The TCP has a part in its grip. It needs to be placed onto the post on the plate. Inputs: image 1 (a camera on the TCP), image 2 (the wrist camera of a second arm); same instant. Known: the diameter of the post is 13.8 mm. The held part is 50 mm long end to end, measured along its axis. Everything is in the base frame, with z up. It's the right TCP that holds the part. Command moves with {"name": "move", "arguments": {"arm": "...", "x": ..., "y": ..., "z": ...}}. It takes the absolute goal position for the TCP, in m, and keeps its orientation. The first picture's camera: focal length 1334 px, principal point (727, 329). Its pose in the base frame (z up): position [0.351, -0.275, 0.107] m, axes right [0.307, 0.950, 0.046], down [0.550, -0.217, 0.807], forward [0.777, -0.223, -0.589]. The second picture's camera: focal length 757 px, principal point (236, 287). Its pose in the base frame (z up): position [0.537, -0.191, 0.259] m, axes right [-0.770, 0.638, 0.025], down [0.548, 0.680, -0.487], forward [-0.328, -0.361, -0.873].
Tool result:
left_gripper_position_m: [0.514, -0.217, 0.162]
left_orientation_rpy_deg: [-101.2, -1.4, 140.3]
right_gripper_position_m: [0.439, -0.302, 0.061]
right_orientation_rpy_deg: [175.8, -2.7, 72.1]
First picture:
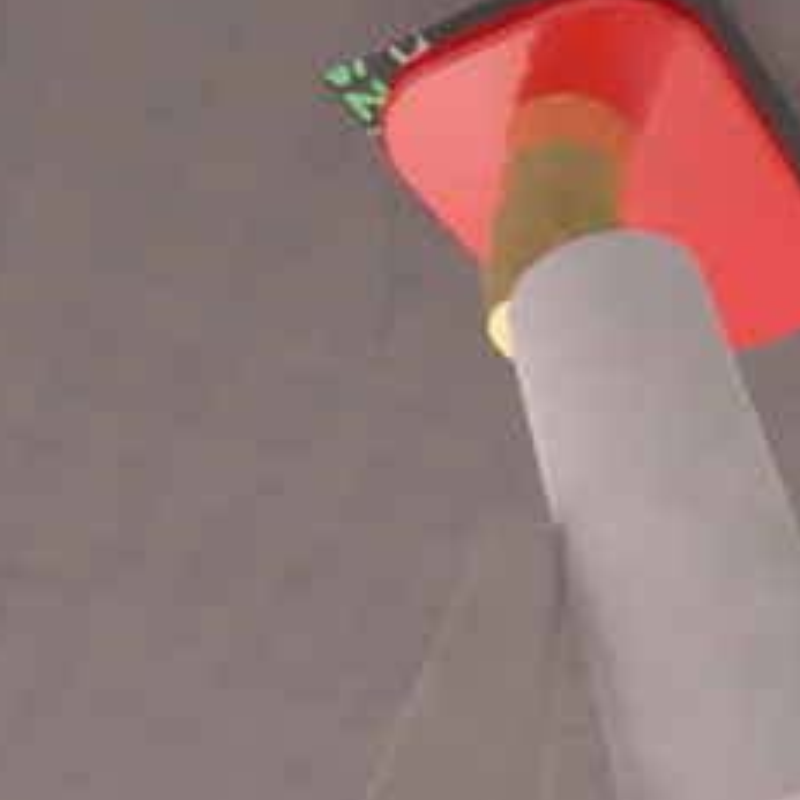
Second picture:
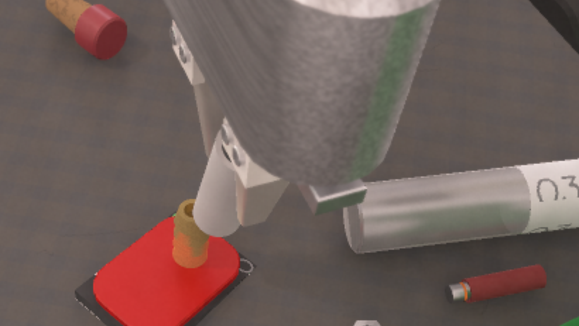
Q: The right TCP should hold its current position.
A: {"name": "move", "arguments": {"arm": "right", "x": 0.439, "y": -0.302, "z": 0.061}}
